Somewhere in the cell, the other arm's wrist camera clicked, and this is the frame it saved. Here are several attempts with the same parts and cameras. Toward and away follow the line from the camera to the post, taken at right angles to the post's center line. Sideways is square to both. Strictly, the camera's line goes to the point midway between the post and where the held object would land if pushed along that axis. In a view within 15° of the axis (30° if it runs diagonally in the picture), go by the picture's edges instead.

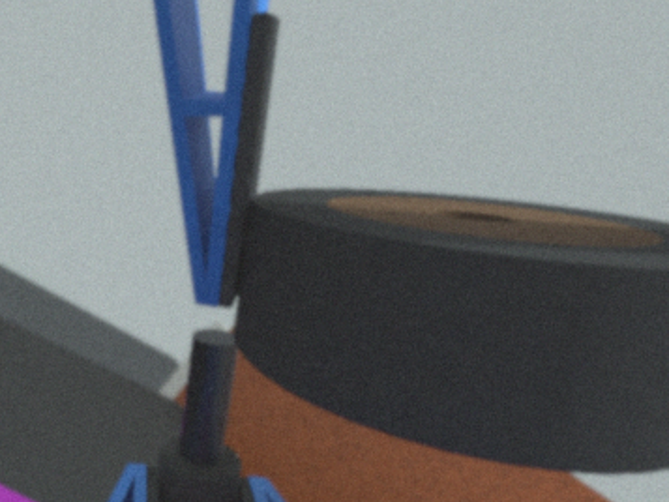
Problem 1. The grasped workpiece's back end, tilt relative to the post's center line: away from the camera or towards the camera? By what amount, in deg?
0°
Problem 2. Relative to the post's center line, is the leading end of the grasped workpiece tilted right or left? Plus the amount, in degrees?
0°
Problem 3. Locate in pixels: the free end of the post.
(215, 336)
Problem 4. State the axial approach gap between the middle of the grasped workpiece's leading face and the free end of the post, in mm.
3.2

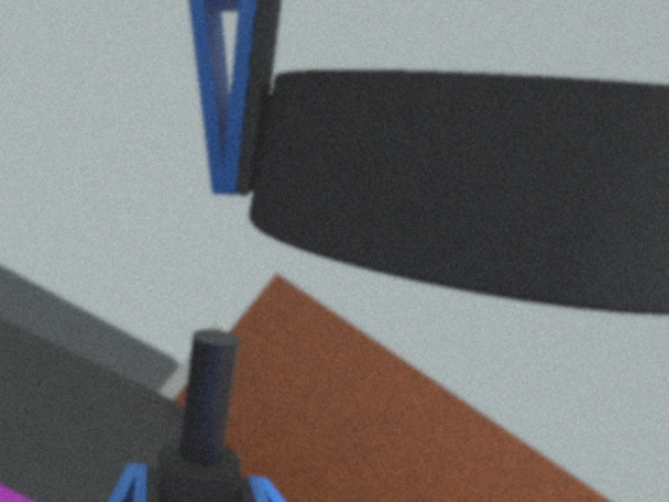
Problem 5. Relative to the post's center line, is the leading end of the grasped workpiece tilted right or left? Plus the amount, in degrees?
3° left
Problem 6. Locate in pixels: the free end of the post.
(215, 336)
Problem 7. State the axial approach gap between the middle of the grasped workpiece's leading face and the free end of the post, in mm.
19.3

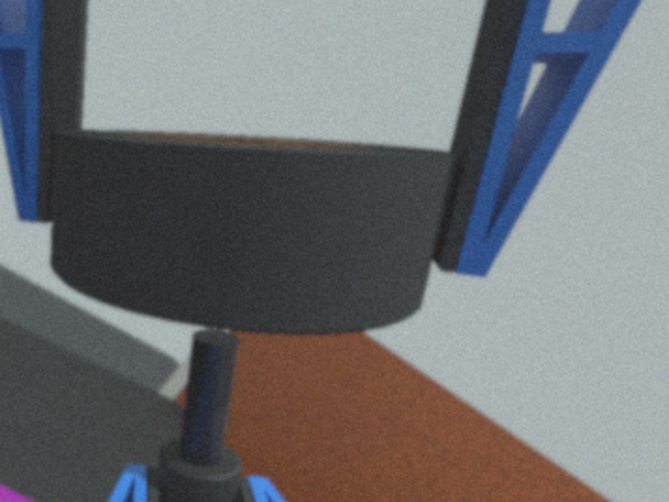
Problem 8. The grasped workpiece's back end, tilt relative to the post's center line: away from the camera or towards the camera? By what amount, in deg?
0°
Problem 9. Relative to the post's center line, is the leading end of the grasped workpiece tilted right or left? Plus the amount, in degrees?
0°
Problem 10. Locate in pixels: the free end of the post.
(215, 336)
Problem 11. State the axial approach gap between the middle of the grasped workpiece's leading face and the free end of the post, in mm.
11.2

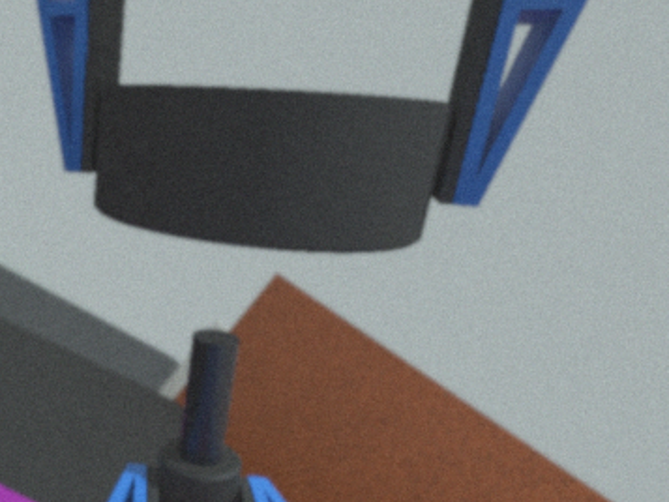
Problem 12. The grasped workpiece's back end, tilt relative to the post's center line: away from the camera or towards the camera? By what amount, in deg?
0°
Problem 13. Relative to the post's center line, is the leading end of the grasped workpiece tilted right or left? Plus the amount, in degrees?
1° left
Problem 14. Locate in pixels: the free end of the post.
(215, 336)
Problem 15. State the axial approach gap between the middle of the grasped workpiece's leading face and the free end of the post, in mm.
18.4

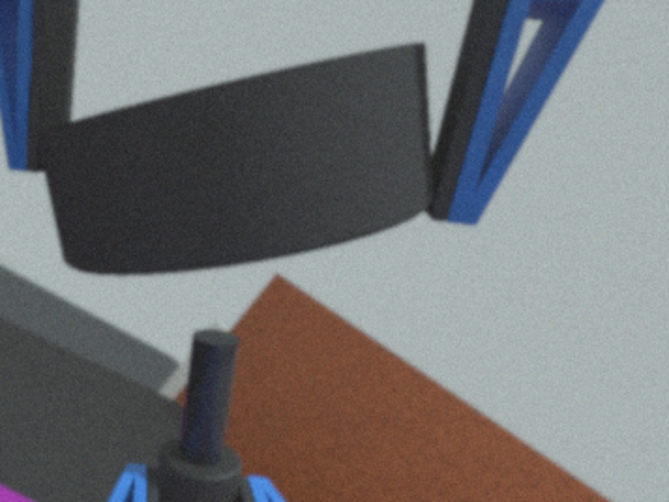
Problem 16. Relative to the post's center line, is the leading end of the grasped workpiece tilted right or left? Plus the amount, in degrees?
15° right
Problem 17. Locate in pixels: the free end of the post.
(215, 336)
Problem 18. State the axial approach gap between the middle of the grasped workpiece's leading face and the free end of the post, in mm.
18.5

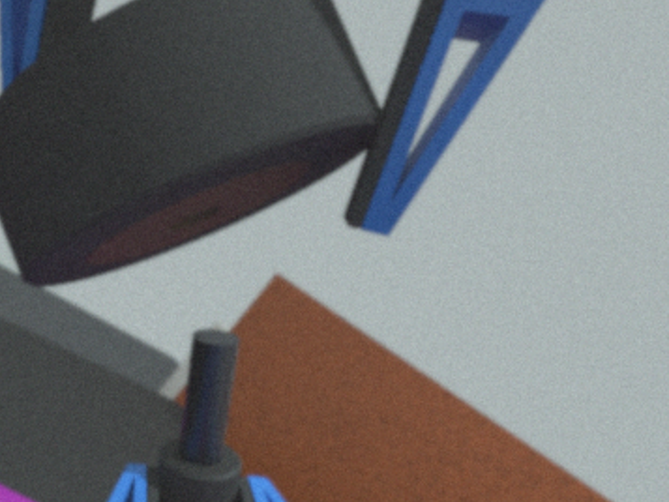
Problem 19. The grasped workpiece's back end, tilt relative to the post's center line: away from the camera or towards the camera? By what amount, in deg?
18° away
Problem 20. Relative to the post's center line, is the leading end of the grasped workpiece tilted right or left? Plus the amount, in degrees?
28° right
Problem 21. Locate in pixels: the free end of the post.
(215, 336)
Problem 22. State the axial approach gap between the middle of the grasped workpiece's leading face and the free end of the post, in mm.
20.8

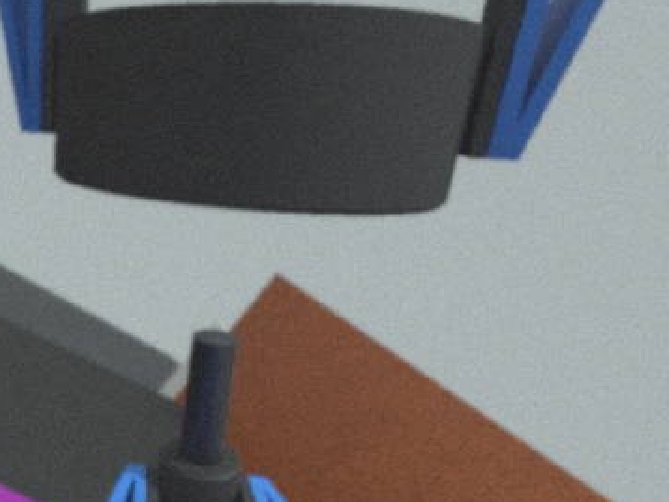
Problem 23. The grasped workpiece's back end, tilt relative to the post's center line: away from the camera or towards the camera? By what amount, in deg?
0°
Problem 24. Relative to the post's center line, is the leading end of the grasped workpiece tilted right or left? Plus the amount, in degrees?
0°
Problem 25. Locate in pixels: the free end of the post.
(215, 336)
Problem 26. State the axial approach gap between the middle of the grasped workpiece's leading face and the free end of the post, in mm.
26.1

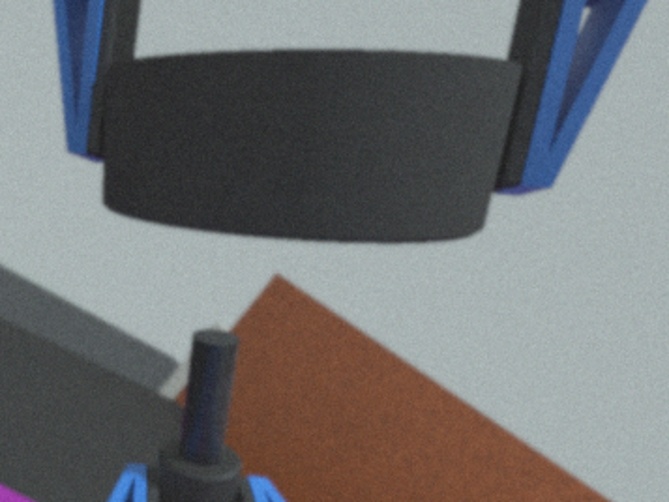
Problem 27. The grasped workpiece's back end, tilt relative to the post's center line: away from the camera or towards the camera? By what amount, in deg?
1° away
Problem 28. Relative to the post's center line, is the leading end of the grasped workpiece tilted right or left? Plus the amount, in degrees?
1° right
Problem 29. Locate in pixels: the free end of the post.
(215, 336)
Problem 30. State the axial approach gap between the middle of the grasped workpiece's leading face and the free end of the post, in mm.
21.6
